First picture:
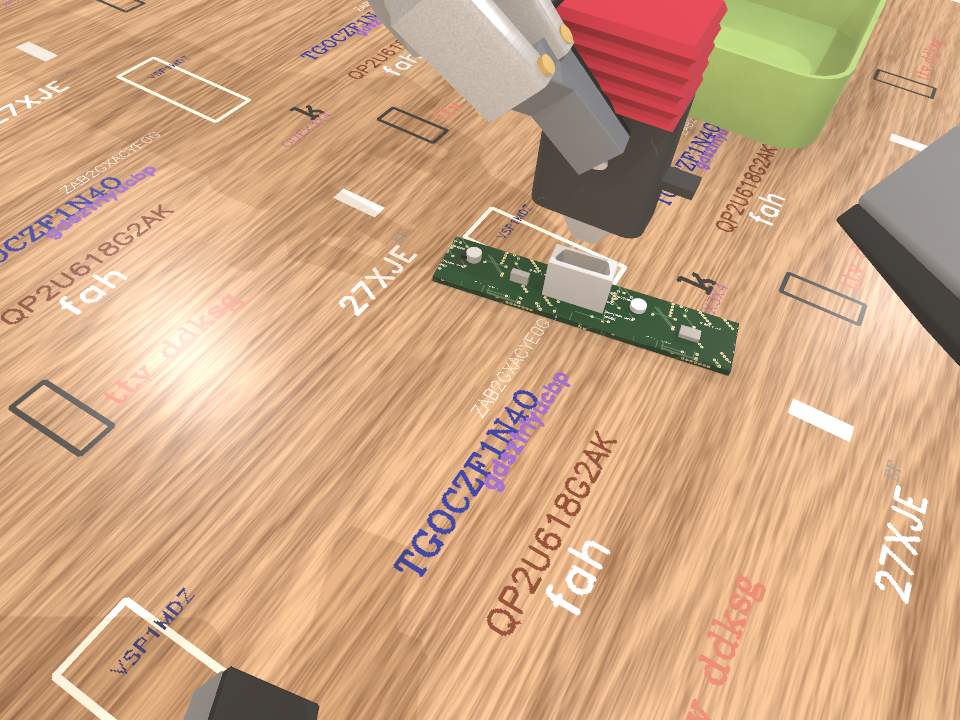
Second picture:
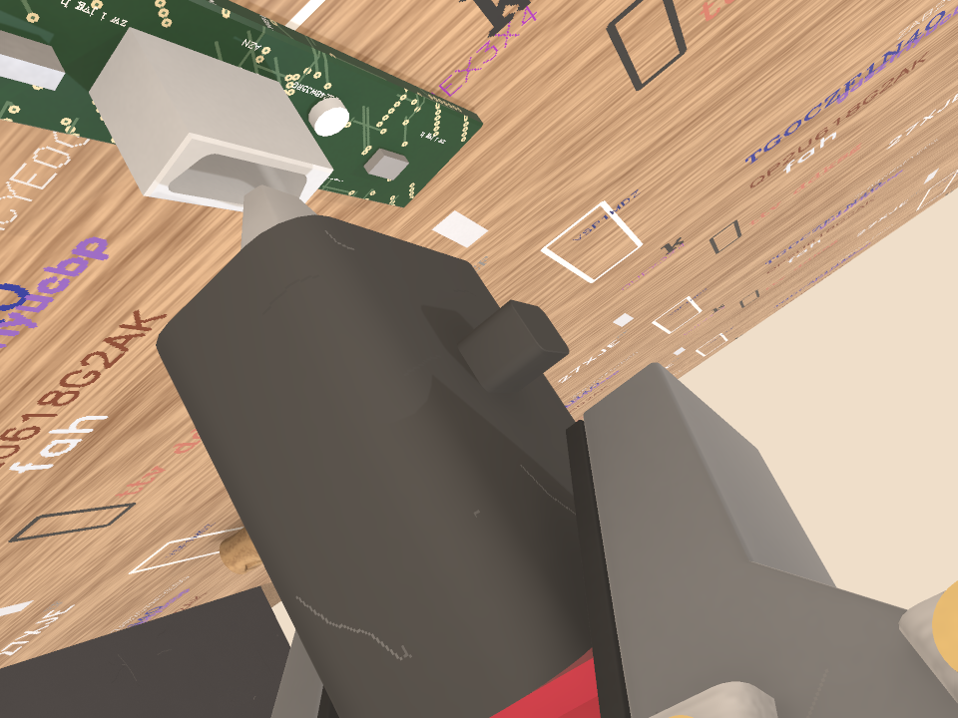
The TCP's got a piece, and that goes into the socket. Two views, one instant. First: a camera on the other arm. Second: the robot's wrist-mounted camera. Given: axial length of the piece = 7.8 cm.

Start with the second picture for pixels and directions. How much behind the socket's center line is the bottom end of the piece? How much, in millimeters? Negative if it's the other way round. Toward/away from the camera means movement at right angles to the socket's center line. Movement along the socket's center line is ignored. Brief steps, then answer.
The second picture: tip at [273, 197], socket at [247, 184]
The first picture: tip at [583, 238], socket at [584, 261]
Let g be the gap along the axis, d the offset away from the second picture's camera, and s the offset to the right in the second picture
s ≈ 1.8 mm
In the second picture it looks 2.6 mm out along the axis: 0.82 g + 0.58 d - 0.01 s = 2.6
In the first picture it looks 7.4 mm out along the axis: 0.74 g - 0.43 d + 0.52 s = 7.4
Solving: g = 6.2 mm, d = -4.3 mm
Answer: -4.3
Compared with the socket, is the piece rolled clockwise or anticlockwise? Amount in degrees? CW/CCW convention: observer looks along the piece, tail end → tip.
clockwise, 7°
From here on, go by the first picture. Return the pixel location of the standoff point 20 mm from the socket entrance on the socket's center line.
[596, 216]
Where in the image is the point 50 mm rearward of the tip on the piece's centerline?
[617, 104]
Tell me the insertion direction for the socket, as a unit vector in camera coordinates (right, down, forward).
[-0.07, 0.61, 0.79]
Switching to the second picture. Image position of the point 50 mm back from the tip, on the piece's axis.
[506, 592]
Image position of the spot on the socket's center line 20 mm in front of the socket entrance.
[323, 315]
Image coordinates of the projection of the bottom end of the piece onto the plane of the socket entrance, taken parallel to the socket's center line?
[250, 157]
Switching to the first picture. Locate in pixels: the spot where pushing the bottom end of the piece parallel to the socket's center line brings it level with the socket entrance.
[580, 252]
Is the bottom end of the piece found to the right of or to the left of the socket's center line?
left
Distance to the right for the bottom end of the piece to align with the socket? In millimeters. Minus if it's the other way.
2.1
